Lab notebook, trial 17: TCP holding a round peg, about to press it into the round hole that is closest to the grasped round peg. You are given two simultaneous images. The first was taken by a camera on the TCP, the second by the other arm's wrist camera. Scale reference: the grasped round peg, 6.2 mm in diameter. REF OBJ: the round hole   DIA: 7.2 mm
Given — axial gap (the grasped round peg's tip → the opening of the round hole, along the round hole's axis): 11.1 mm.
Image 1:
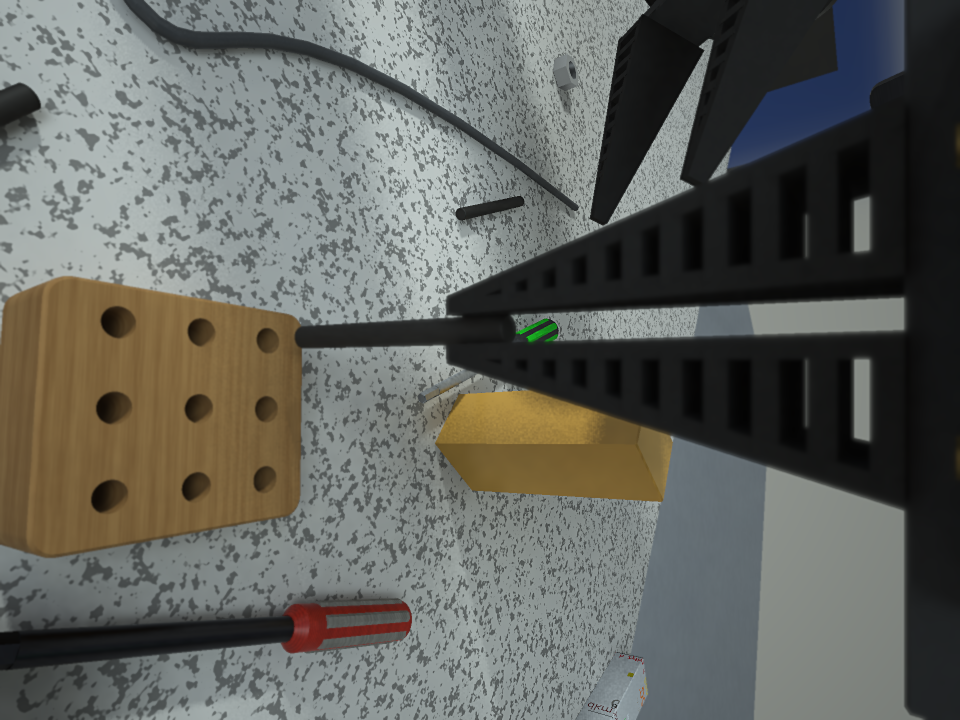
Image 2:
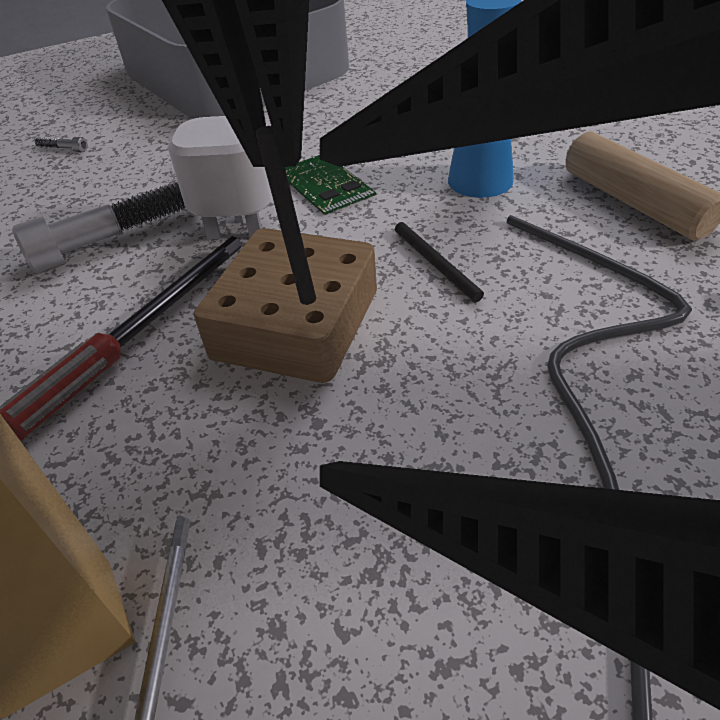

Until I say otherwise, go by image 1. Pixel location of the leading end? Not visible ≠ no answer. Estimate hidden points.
(303, 337)

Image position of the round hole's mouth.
(268, 340)

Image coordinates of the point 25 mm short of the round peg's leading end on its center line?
(368, 334)

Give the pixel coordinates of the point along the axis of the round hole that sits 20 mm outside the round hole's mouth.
(315, 333)

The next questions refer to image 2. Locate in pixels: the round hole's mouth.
(314, 316)

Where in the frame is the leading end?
(308, 300)

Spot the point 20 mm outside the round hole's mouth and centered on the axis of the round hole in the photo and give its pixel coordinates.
(308, 275)

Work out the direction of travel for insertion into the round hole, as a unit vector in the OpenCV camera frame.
[0.07, 0.71, 0.70]

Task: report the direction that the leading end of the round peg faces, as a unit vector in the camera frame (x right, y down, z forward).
[0.14, 0.72, 0.67]

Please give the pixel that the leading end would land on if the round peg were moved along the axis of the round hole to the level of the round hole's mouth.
(311, 322)

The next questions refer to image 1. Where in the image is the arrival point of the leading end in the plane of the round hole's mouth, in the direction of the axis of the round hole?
(277, 341)

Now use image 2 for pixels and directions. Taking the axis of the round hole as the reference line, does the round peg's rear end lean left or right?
left

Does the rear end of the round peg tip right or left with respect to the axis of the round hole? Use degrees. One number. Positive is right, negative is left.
-4

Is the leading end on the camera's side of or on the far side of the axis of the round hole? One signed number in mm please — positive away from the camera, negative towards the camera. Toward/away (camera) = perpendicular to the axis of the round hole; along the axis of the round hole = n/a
-3

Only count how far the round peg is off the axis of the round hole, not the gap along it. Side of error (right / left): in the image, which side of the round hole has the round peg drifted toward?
Left

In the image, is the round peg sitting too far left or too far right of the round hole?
Left

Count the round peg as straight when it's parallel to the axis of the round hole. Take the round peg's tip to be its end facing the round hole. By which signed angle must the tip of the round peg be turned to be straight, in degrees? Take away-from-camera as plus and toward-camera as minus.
+2°

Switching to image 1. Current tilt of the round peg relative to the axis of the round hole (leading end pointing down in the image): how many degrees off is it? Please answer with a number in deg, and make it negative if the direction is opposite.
-4

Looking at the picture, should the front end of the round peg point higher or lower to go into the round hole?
lower

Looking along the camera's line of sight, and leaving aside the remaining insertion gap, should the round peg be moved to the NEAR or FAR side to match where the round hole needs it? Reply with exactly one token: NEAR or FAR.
NEAR
